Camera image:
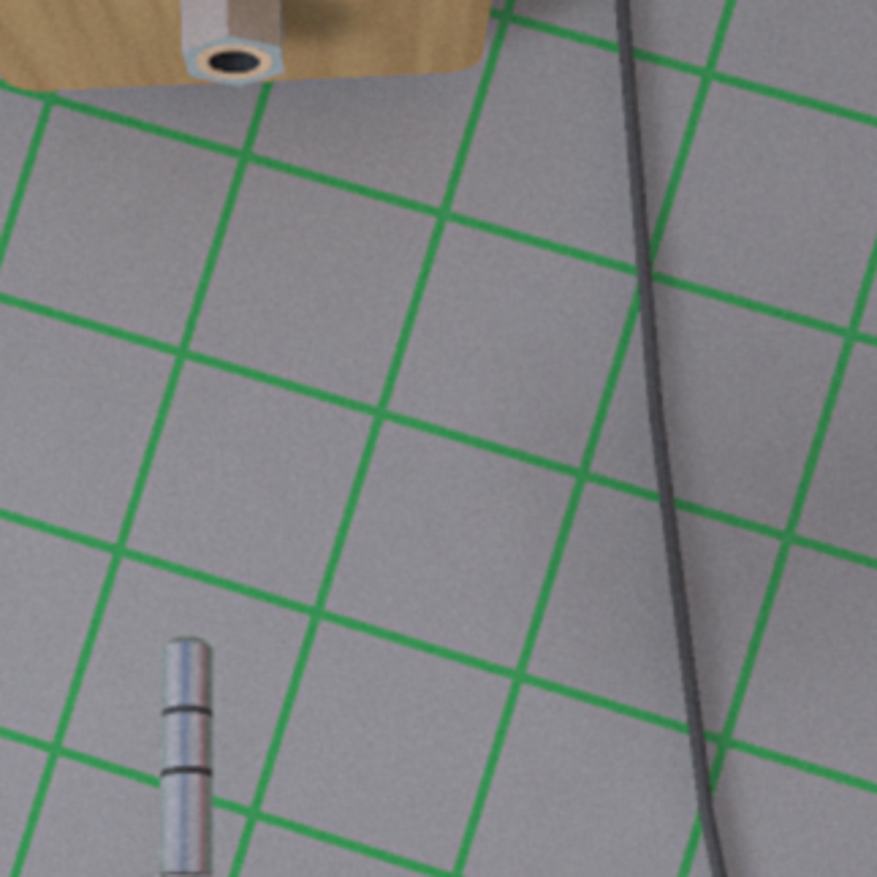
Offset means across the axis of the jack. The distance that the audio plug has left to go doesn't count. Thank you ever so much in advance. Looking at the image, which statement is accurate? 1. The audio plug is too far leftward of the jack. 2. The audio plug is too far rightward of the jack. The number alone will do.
1

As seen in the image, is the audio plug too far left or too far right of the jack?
Too far left

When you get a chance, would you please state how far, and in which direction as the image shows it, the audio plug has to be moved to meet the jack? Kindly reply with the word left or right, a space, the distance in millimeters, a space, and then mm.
right 7 mm

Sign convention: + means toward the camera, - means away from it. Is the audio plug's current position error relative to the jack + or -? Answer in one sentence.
The error is +.

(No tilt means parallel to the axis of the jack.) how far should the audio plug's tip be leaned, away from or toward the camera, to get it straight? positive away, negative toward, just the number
-16°
